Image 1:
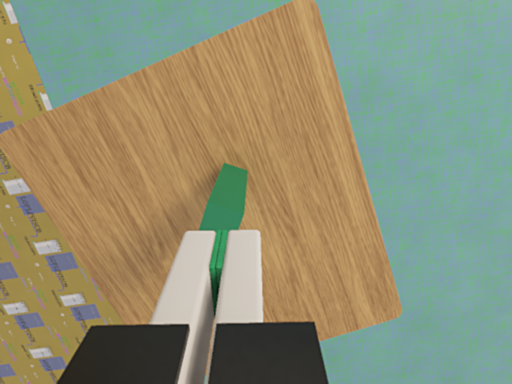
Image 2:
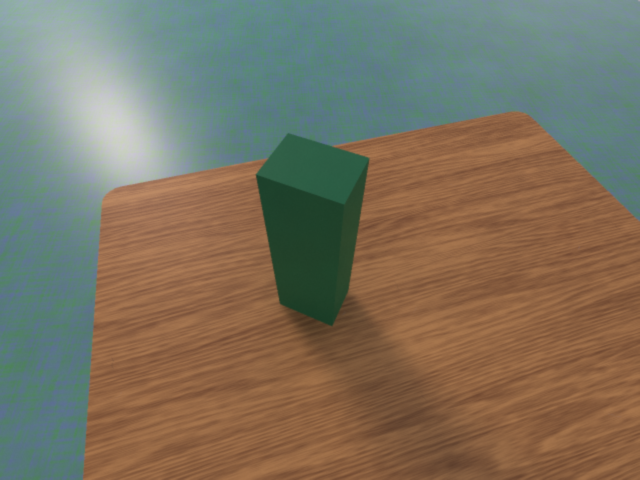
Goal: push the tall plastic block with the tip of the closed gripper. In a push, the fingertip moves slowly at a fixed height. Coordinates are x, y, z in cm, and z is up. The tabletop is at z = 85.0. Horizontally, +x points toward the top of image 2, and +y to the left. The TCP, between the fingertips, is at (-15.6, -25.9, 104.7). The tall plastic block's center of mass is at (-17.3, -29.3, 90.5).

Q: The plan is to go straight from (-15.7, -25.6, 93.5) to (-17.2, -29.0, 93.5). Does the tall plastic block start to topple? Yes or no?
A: Yes

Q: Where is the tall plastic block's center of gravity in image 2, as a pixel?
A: (314, 247)
